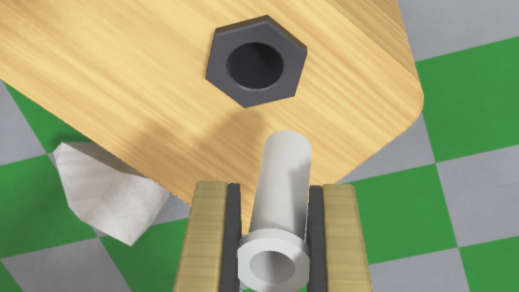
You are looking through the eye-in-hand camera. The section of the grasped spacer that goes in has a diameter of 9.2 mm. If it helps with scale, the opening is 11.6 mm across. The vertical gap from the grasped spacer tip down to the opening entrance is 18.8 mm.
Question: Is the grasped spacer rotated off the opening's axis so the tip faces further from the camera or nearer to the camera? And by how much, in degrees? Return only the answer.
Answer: Further, 1°
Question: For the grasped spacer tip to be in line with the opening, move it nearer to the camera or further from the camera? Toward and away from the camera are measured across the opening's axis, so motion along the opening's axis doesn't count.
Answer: Nearer
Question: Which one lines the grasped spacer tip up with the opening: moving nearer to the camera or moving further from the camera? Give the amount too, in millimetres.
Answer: Nearer, 6.1 mm
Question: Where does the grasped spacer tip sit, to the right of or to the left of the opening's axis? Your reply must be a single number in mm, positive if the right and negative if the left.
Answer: 6.9
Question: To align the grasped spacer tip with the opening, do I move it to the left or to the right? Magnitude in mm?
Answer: Left, 6.9 mm
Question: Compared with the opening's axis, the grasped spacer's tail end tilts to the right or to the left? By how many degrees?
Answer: Left, 5°
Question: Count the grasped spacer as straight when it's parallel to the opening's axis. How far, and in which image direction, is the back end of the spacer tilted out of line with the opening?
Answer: 5° to the left
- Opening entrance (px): (255, 67)
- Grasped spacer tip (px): (287, 149)
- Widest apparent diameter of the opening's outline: 56 px
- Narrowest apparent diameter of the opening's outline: 46 px
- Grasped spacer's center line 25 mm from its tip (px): (274, 247)
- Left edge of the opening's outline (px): (227, 66)
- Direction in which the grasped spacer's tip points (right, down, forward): [0.13, -0.50, 0.86]
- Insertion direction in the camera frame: [0.04, -0.52, 0.85]
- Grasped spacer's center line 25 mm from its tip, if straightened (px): (288, 250)
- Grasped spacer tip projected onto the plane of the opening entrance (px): (287, 92)
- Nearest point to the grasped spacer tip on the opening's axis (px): (251, 122)
